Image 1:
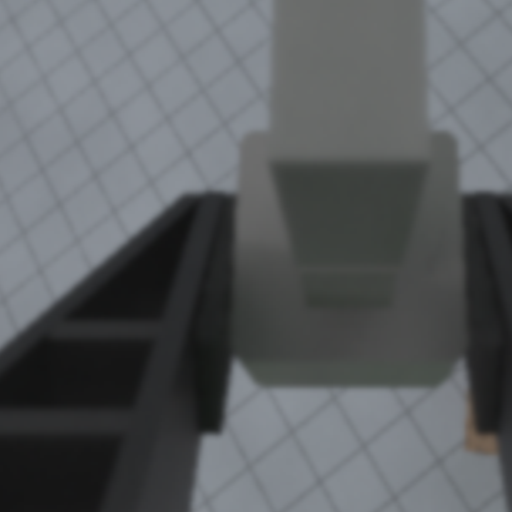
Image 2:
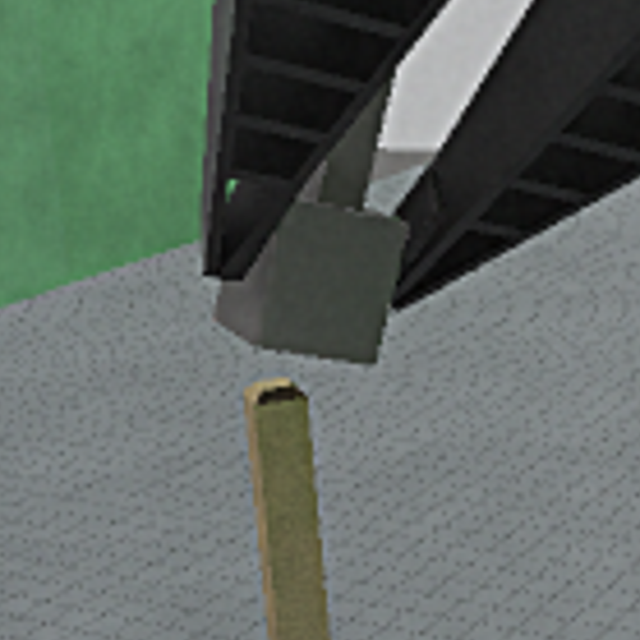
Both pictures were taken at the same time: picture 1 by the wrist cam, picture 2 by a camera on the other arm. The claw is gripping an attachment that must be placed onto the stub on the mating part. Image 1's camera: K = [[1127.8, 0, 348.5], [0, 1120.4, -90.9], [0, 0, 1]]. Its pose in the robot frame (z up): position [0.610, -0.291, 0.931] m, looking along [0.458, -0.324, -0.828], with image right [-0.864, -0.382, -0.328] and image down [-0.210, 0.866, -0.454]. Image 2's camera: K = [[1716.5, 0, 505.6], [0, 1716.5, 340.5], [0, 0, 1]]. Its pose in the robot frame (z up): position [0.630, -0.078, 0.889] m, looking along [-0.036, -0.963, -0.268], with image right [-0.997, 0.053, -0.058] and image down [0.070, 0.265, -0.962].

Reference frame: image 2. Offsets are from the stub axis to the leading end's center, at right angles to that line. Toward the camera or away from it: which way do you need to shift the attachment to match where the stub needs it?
Away
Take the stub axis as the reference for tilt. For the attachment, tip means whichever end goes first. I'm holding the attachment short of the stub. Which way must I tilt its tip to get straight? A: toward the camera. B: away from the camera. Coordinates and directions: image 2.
B
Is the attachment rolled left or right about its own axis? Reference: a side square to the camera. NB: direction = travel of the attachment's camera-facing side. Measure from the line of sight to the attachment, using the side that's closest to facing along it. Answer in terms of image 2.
Right
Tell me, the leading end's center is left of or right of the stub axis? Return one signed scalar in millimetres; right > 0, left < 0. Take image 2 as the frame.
+3.0
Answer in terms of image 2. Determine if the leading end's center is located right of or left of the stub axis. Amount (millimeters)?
Right, 3.0 mm
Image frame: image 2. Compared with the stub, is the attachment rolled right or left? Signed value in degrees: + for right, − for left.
+6.6
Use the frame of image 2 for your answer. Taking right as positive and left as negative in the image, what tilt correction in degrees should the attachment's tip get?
18.2°
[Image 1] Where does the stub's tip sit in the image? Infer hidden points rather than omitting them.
(368, 215)
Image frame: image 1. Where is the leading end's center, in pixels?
(348, 285)
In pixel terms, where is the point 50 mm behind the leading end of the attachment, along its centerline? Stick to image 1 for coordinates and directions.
(348, 110)
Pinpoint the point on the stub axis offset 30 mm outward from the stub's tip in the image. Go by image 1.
(248, 128)
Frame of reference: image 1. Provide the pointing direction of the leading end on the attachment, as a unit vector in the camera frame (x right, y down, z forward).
[0.00, 0.48, 0.88]
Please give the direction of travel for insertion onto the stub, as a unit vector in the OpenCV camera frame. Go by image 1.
[0.33, 0.45, 0.83]
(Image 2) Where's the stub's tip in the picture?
(273, 383)
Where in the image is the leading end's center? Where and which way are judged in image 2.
(292, 343)
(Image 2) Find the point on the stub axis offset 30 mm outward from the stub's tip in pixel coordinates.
(252, 164)
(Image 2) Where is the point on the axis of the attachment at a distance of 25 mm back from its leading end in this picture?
(336, 155)
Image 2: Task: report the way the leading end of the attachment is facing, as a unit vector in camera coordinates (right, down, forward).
[-0.24, 0.96, 0.12]
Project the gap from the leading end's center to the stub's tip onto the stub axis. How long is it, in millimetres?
7.4 mm
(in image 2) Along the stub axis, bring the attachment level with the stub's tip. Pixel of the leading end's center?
(298, 397)
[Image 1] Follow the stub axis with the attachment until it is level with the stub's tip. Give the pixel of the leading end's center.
(373, 298)
